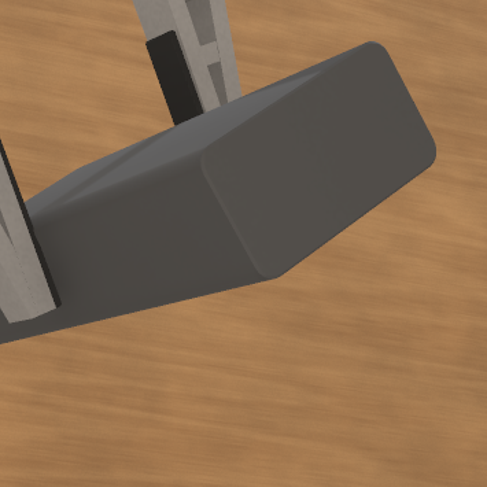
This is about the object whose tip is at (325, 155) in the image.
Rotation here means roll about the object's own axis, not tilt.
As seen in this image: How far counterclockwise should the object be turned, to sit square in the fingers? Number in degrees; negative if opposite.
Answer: -9
